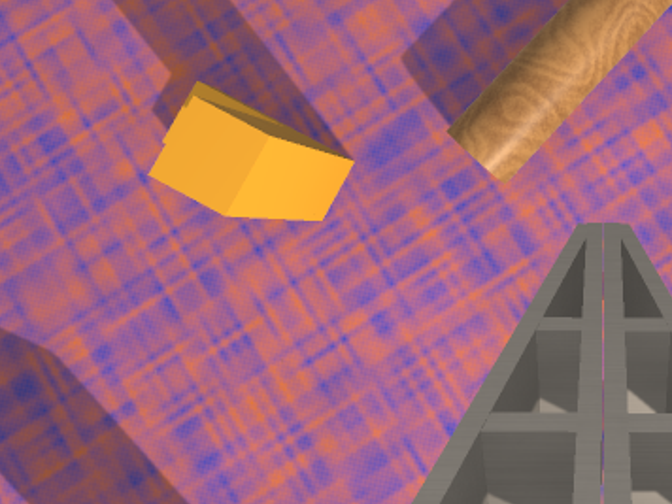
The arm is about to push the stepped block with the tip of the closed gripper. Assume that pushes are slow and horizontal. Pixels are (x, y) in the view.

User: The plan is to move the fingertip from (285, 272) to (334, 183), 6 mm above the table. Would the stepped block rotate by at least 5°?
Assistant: Yes
